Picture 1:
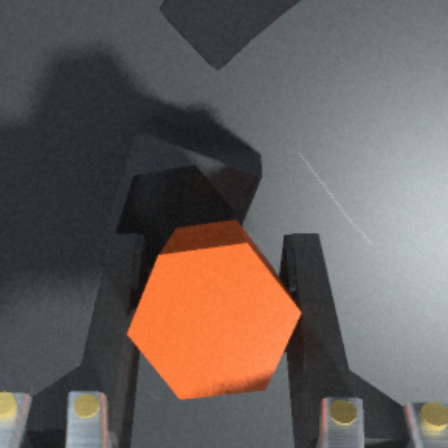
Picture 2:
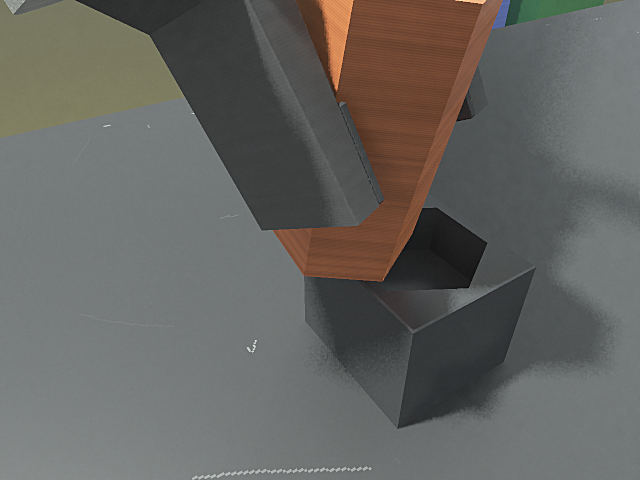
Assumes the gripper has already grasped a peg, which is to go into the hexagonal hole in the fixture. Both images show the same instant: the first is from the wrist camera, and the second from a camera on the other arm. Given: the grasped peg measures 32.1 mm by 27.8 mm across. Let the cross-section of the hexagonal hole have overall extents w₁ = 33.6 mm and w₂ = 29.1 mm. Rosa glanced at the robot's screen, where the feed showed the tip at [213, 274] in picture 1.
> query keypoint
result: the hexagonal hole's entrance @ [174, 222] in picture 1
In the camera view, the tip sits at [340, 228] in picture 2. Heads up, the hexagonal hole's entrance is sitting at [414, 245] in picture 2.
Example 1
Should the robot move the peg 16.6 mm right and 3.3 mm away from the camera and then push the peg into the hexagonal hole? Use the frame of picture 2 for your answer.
No. Swing the peg's back end 9° left and 8° away from the camera, pivoting on its tip. Then make that move, and slide it straight in.
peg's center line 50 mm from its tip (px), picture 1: [212, 315]
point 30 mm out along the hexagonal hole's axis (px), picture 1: [159, 258]
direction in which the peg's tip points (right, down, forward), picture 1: [0.10, -0.19, 0.98]
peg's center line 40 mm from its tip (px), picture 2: [380, 61]
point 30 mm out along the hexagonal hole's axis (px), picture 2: [432, 123]
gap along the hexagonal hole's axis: 5.4 mm
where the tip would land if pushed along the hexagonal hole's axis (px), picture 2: [340, 247]
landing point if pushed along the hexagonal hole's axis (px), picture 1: [214, 267]
